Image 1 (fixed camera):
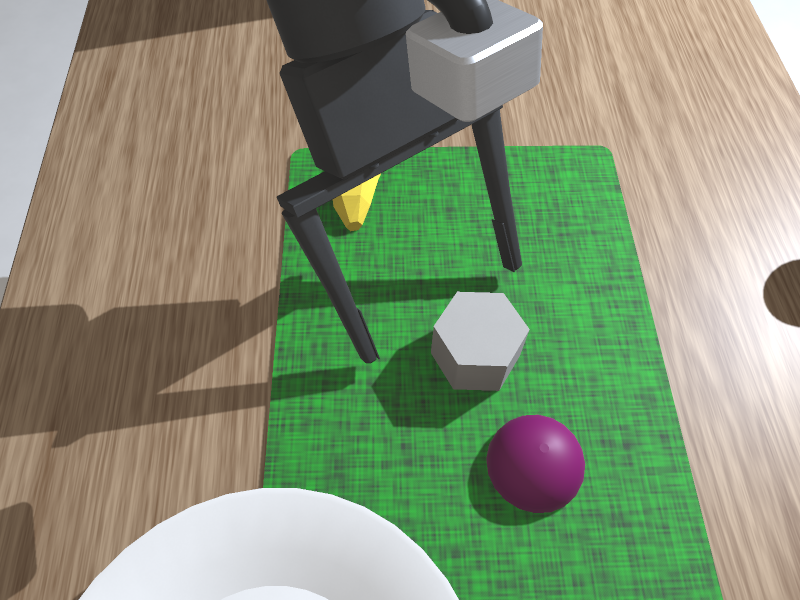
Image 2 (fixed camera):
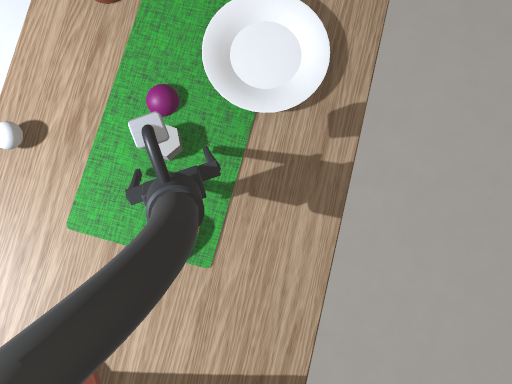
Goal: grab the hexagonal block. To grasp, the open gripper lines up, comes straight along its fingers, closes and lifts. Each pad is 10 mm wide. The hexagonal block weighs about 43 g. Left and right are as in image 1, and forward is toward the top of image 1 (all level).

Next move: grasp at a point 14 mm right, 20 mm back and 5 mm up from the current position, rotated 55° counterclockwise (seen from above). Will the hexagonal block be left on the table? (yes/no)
no
